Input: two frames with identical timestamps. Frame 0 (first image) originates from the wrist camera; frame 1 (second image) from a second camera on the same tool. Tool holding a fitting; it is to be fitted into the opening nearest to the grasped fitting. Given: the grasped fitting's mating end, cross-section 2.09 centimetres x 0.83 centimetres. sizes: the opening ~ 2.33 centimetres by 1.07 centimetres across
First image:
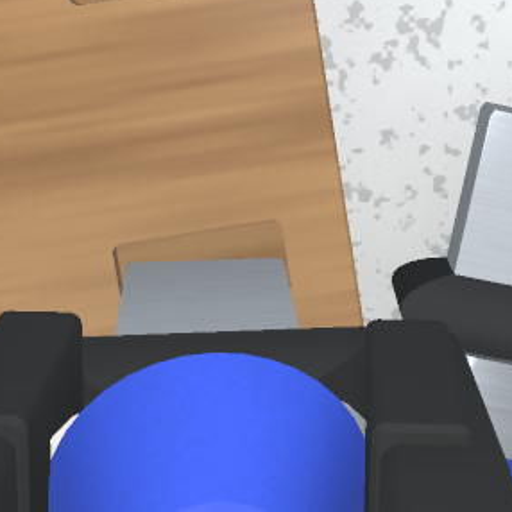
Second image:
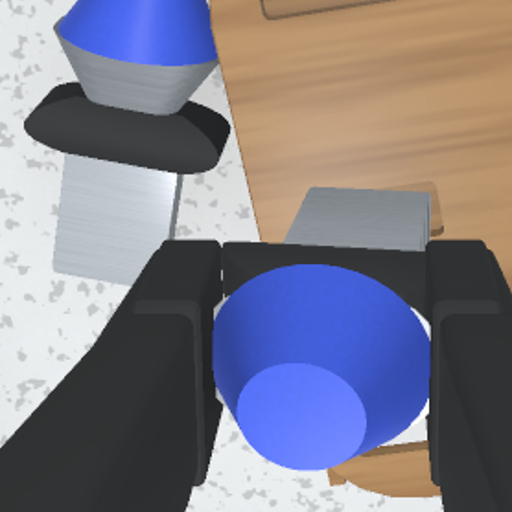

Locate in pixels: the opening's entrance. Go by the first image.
[202, 269]

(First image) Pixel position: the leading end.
[205, 288]

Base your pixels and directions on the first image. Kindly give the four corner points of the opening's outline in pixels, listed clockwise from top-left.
[111, 244], [280, 217], [292, 293], [124, 320]

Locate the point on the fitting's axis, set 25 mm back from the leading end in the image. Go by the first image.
[208, 373]

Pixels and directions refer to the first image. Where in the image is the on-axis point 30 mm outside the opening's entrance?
[177, 354]

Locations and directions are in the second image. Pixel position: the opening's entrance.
[374, 217]

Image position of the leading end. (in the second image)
[370, 210]

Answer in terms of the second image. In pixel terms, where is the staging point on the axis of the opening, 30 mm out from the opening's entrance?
[367, 311]

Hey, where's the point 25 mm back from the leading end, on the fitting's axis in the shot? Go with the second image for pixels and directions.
[348, 277]

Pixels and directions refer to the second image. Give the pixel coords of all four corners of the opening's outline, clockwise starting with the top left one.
[302, 199], [435, 180], [445, 235], [314, 253]

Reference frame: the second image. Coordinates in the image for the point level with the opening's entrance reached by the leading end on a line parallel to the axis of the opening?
[370, 206]

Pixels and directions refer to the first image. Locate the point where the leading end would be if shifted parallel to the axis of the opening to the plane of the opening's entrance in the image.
[206, 284]

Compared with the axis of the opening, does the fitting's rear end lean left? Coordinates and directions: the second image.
yes

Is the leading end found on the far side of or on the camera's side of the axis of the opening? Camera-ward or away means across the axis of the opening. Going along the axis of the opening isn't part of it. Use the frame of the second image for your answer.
camera's side

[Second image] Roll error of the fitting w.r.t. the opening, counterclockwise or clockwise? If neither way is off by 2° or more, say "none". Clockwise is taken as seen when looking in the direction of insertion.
clockwise

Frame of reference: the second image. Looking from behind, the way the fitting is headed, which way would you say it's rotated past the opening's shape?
Clockwise.

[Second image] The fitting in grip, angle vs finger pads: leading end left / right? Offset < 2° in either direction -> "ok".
right

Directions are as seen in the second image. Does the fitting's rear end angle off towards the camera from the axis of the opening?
yes

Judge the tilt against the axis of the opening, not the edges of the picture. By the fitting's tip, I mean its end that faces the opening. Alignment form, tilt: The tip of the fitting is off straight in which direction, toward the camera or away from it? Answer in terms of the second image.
The tip is off straight by 3° away from the camera.

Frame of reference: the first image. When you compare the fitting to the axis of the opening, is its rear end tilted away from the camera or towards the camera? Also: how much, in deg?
2° away

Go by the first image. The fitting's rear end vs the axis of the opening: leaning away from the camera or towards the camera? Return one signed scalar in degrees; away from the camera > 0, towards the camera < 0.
2

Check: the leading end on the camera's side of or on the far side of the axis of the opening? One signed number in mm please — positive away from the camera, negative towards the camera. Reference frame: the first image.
1.9

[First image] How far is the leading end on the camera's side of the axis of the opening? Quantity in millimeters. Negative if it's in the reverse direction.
-1.9

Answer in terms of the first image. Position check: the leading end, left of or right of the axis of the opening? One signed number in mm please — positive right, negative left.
1.1

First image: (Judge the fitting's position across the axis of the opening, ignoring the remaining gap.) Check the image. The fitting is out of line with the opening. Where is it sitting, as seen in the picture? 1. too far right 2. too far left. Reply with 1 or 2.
1

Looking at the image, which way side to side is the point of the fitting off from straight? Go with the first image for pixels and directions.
Left

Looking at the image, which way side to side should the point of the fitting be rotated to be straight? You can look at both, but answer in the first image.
Right
